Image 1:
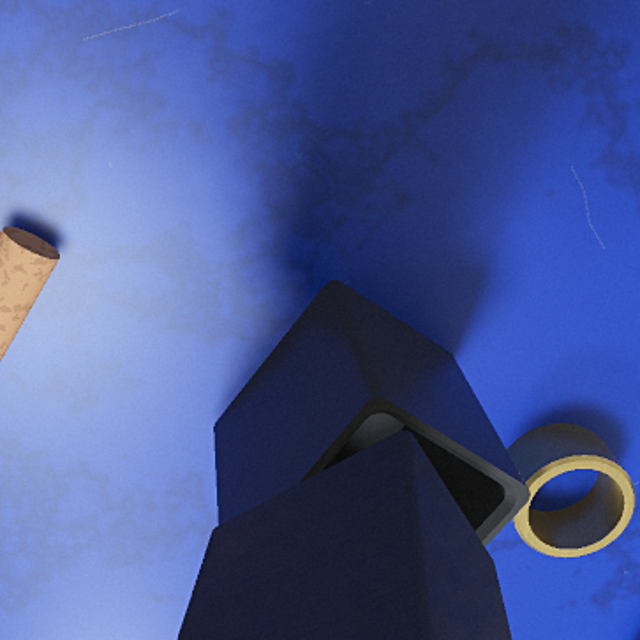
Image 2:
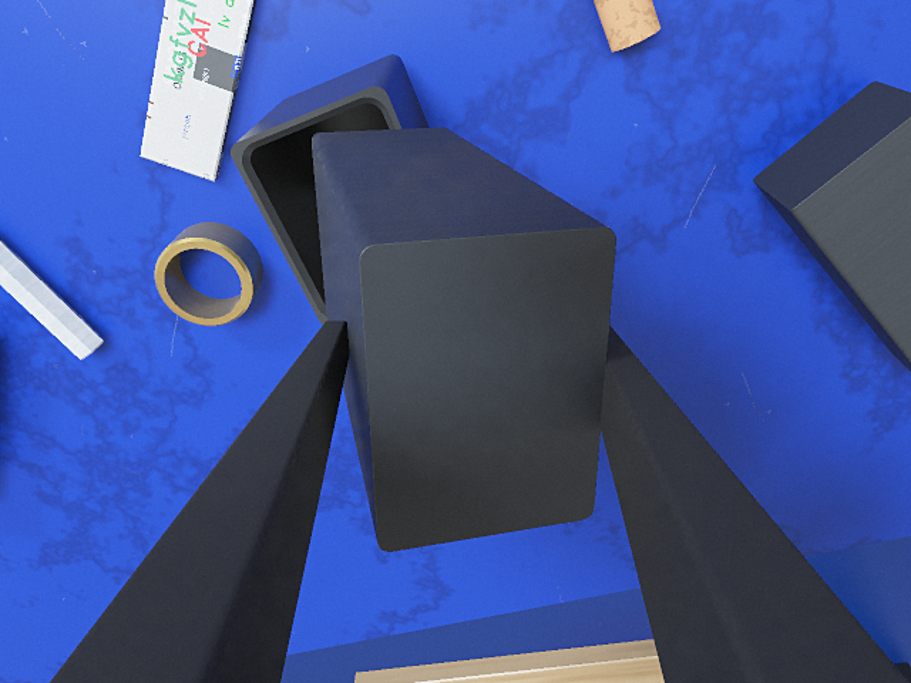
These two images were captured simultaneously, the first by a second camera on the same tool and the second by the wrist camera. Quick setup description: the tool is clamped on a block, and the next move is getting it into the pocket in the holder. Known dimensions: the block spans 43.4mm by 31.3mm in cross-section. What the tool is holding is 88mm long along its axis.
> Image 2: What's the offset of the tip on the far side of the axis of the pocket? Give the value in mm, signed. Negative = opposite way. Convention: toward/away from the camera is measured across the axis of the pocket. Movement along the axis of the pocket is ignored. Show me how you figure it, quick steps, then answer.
Image 2: tip at (386, 225), pocket at (350, 216)
Image 1: tip at (349, 549), pocket at (373, 537)
Let g be the gap along the axis, d the offset away from image 2's camera, and s the offset to the right in image 2
s ≈ 8.8 mm
In image 2 it looks -1.3 mm out along the axis: 0.35 g + 0.94 d - 0.06 s = -1.3
In image 1 it looks 0.9 mm out along the axis: 0.65 g + 0.03 d - 0.76 s = 0.9
Solving: g = 11.9 mm, d = -5.3 mm
Answer: -5.3
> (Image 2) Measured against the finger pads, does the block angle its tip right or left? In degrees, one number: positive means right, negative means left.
-14
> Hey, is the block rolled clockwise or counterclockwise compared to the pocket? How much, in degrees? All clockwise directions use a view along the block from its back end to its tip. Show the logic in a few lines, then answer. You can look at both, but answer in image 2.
Across its tip, its midline runs from (319, 229) to (451, 220)
Matched to the pocket, that would run from (325, 253) to (446, 197)
So it's rolled about 21° clockwise
Answer: clockwise, 21°
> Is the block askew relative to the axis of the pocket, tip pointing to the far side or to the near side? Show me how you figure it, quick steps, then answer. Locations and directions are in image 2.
Tip at (386, 225)
50 mm back along its center line: (430, 297)
If it were straight, that would be at (363, 321)
The difference has a component of 39.0 px to the near side
At about 5.14 px/mm, that's 39.0 / 5.14 = 7.6 mm
Its back end leans asin(7.6 / 50) = 9° that way, so its tip points to the far side
Answer: far side
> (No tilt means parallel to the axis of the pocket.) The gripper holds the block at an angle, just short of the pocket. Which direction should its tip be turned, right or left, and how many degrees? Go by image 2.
Right, 11 degrees
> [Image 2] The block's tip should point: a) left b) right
b
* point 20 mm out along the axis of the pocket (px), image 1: (395, 612)
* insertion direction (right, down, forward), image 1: [-0.03, -0.34, 0.94]
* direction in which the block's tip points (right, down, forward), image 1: [0.16, -0.19, 0.97]
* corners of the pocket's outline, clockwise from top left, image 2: (243, 154), (375, 99), (449, 273), (328, 317)
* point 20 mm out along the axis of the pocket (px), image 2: (339, 245)
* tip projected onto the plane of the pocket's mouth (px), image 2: (390, 208)
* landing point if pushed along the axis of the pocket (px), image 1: (339, 508)
